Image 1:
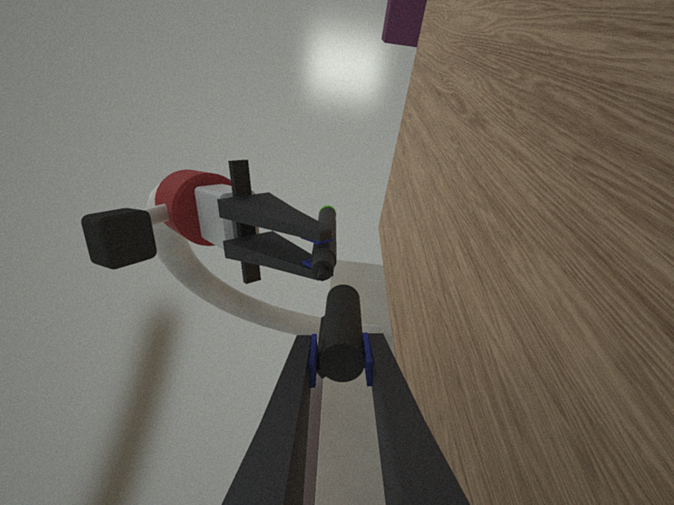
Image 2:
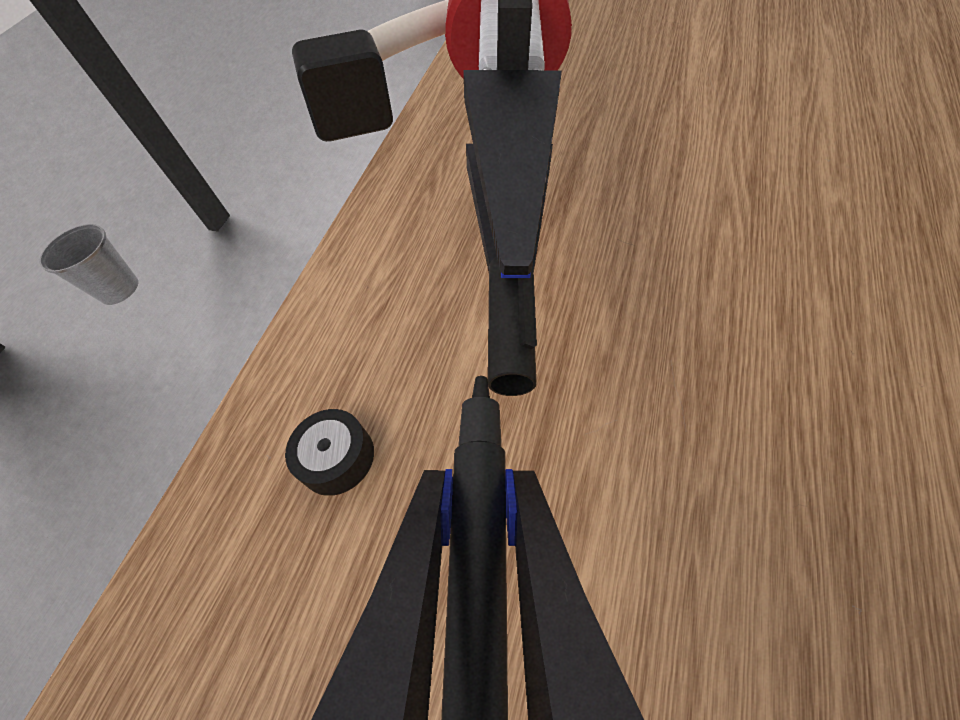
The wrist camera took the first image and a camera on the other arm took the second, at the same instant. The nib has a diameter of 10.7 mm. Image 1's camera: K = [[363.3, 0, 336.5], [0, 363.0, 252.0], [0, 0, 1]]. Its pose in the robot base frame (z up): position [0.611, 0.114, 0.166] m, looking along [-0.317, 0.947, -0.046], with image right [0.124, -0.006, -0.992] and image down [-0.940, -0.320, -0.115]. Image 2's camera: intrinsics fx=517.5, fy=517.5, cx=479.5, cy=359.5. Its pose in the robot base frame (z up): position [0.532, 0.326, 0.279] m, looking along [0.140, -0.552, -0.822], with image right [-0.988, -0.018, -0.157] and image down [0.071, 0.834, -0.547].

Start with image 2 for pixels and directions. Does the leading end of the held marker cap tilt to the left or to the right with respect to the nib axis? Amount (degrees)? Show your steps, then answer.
Leading end at (512, 385)
30 mm back along its center line: (510, 300)
If it were straight, that would be at (510, 302)
The difference has a component of 0.2 px to the right
At about 3.2 px/mm, that's 0.2 / 3.2 = 0.1 mm
Its back end leans asin(0.1 / 30) = 0° that way
Answer: 0 degrees
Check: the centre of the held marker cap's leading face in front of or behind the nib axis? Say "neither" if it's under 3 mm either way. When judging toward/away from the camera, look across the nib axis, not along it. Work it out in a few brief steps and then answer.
Image 2: leading end at (512, 385), nib at (481, 378)
Image 1: leading end at (343, 299), nib at (322, 277)
Let g be the gap along the axis, d the offset away from image 2's camera, and s the offset to the right in image 2
s ≈ 8.4 mm
In image 2 it looks -1.6 mm out along the axis: 0.85 g - 0.52 d + 0.02 s = -1.6
In image 1 it looks 9.5 mm across the axis (right is positive): 1.0 d + 0.1 s = 9.5
Solving: g = 3.2 mm, d = 8.7 mm
Answer: behind
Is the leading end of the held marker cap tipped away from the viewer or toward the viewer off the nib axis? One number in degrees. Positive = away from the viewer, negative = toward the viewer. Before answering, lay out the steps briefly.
Leading end at (512, 385)
30 mm back along its center line: (510, 300)
If it were straight, that would be at (510, 302)
The difference has a component of 1.9 px toward the viewer
At about 2.06 px/mm, that's 1.9 / 2.06 = 0.9 mm
Its back end leans asin(0.9 / 30) = 2° that way, so its leading end points away from the viewer
Answer: 2
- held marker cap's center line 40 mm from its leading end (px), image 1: (342, 356)
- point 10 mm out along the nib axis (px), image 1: (321, 287)
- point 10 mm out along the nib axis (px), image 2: (481, 347)
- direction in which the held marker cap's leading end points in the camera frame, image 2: [-0.02, 0.85, -0.53]
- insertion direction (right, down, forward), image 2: [-0.02, 0.83, -0.55]
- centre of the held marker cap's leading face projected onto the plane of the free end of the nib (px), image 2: (512, 395)
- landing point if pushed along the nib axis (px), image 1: (343, 295)
